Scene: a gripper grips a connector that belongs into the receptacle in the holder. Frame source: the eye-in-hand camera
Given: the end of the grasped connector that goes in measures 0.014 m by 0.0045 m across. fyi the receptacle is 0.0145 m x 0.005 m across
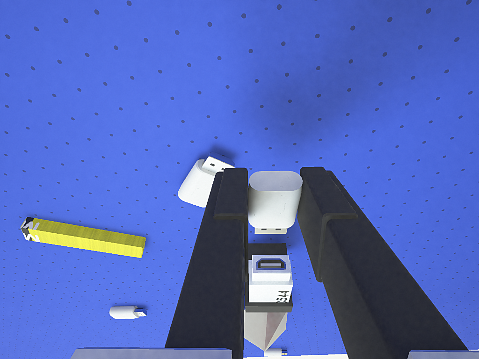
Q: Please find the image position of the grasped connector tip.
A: [270, 229]
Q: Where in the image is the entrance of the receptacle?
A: [270, 263]
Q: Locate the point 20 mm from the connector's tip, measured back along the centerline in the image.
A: [273, 204]
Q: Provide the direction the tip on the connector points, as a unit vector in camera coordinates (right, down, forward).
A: [0.03, 0.63, 0.78]
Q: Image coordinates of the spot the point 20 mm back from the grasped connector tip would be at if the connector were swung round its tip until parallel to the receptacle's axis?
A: [272, 202]
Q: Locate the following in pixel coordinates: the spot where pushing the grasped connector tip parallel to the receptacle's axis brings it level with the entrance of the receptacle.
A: [267, 266]
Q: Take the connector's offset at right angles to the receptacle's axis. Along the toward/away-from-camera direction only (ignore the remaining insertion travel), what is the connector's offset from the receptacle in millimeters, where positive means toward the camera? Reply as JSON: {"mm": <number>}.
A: {"mm": 2}
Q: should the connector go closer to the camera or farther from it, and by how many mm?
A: farther from the camera, 2 mm
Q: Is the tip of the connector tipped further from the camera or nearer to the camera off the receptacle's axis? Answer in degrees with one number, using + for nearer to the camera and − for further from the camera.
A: -4
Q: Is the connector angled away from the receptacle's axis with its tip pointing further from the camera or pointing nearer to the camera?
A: further
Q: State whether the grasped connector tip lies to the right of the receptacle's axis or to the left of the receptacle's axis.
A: left
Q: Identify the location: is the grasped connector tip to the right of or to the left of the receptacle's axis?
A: left
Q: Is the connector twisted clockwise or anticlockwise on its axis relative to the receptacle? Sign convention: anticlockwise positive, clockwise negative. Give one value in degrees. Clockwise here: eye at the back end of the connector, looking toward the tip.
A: 0
